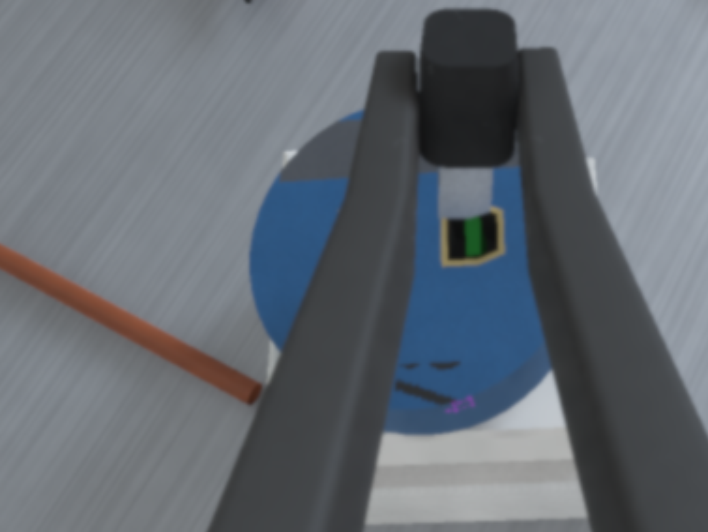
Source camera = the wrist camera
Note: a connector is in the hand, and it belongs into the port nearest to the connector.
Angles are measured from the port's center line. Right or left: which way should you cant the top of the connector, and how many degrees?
Left, 12 degrees
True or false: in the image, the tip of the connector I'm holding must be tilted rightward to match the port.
True
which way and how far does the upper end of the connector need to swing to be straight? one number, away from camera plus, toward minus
-16°
